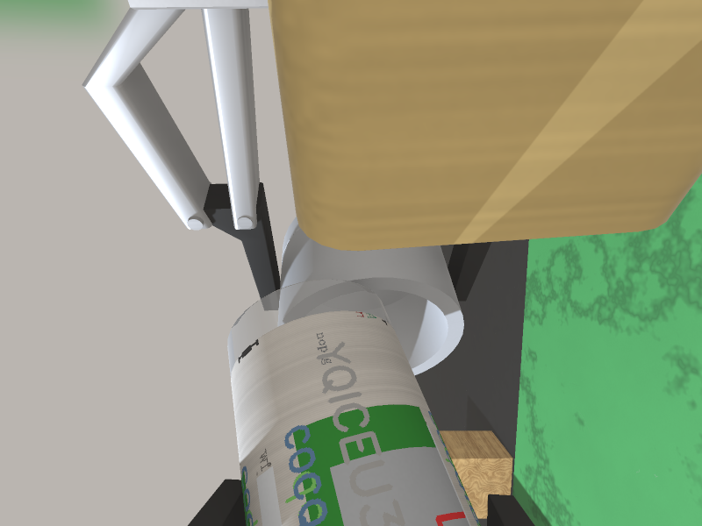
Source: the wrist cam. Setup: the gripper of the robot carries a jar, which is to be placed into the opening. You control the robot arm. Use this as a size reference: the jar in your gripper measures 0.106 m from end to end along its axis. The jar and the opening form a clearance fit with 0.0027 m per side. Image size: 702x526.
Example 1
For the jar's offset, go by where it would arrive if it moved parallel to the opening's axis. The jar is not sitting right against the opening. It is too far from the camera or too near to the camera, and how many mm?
Too near to the camera, by 17.0 mm.
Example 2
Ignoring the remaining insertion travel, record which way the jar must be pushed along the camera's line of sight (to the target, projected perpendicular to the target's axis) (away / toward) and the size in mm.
Away, 17.0 mm
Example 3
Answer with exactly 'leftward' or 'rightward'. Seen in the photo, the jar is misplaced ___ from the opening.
leftward
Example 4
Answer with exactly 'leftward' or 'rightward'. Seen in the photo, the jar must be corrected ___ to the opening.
rightward
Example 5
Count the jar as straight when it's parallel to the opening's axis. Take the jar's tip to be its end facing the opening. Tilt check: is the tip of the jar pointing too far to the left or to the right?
left
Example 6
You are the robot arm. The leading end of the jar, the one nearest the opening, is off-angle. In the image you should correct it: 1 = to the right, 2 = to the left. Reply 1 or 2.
1
